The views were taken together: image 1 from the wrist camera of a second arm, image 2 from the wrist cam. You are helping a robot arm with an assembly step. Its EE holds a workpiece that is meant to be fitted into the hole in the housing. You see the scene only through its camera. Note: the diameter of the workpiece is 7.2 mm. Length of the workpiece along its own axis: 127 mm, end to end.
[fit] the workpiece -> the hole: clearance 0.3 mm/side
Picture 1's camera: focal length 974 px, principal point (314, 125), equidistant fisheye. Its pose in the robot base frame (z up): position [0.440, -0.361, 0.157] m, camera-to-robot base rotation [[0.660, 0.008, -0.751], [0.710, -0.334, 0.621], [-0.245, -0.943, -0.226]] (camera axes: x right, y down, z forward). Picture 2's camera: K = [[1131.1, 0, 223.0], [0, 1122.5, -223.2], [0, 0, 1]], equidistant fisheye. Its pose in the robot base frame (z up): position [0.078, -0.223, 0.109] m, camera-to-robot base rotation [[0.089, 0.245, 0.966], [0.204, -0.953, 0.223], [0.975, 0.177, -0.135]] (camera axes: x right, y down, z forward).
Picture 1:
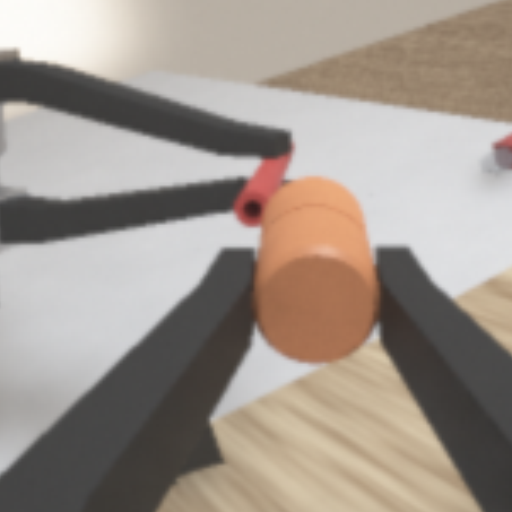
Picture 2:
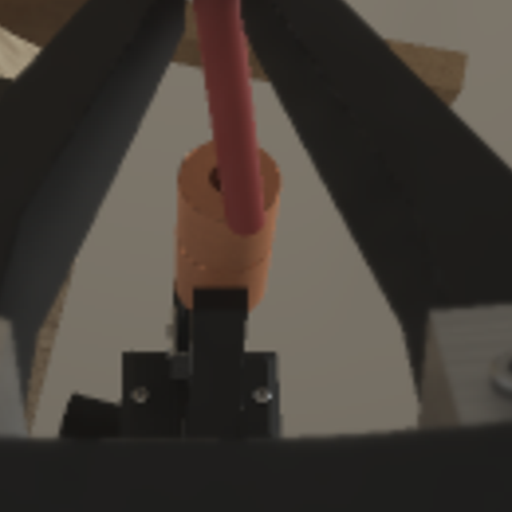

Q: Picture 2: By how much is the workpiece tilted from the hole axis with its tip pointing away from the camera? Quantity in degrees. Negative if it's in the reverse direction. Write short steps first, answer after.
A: If it were straight, the workpiece would be seen about 33° from end-on
It's seen about 34° from end-on
Its rear end leans 34 - 33 = 1° away from the camera, so its tip points toward the camera
So: -1

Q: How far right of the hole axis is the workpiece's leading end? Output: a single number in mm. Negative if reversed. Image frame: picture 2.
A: 3.8

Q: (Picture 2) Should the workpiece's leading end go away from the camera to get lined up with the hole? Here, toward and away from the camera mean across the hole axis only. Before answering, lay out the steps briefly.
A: Picture 2: tip at (245, 220), hole at (229, 178)
Picture 1: tip at (252, 209), hole at (313, 225)
Let g be the gap along the axis, d the offset away from picture 2's camera, and s the offset to the right in picture 2
s ≈ 3.8 mm
In picture 2 it looks -7.7 mm out along the axis: 0.57 g + 0.82 d - 0.01 s = -7.7
In picture 1 it looks -11.9 mm across the axis (right is positive): 1.0 d - 0.09 s = -11.9
Solving: g = 3.2 mm, d = -11.6 mm
So: yes

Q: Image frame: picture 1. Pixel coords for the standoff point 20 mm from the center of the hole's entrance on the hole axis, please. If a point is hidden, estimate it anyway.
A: (312, 197)

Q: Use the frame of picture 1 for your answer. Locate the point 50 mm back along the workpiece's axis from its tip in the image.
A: (268, 177)

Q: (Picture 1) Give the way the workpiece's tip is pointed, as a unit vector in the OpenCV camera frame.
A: [-0.02, 0.07, -1.00]

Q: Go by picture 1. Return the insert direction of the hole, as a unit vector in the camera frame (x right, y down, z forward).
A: [0.01, 0.21, -0.98]

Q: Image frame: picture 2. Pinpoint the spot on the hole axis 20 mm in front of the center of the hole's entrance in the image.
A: (235, 115)

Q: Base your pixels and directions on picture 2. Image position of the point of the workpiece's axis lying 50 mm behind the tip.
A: (222, 38)

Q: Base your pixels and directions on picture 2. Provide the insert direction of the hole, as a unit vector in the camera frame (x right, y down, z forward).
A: [-0.05, 0.82, 0.57]

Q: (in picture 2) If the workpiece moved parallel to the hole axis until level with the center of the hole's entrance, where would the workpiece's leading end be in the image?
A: (244, 229)

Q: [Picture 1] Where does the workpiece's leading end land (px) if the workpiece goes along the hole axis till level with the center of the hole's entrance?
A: (251, 214)

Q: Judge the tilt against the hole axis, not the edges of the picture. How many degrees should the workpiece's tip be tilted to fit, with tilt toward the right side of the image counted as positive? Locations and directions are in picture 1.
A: 2°
